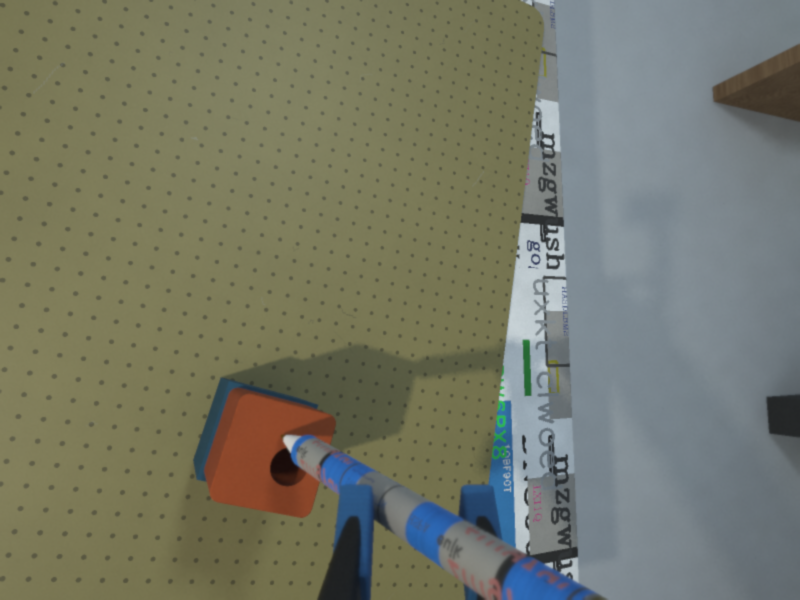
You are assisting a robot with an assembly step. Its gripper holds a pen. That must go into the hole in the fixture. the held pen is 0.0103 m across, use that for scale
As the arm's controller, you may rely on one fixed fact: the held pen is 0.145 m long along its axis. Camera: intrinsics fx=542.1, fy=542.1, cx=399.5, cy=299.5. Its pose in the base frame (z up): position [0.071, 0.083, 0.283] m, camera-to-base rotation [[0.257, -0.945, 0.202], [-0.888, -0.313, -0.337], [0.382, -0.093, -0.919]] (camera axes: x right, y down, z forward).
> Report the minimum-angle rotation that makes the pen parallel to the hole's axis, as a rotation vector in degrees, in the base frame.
[-12, 3, 0]
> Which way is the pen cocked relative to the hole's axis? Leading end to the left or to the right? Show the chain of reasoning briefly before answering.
Leading end at [281, 435]
50 mm back along its center line: [347, 476]
If it were straight, that would be at [315, 461]
The difference has a component of 33.1 px to the right
At about 3.55 px/mm, that's 33.1 / 3.55 = 9.3 mm
Its back end leans asin(9.3 / 50) = 11° that way, so its leading end points to the left
=> Left
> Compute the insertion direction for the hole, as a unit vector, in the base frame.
[0.00, 0.00, -1.00]
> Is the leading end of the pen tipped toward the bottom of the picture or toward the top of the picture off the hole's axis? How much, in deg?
6° up
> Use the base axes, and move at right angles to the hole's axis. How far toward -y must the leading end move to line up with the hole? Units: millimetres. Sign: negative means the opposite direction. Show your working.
Move to the right ≈ 3.2 mm, along [0.28, -0.96, 0.00]
Move toward the bottom of the picture ≈ 11.3 mm, along [-0.96, -0.28, 0.00]
y: 3.2 × -0.96 + 11.3 × -0.28 = -6.2 mm
=> +6.2
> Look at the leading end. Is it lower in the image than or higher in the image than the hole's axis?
Higher
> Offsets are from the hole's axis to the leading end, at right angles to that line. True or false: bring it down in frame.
True
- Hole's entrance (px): [289, 466]
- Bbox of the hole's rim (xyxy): [269, 447, 307, 486]
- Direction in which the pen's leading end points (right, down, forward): [-0.55, -0.02, 0.84]
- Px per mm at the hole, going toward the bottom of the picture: 2.9
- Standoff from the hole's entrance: 1.7 mm
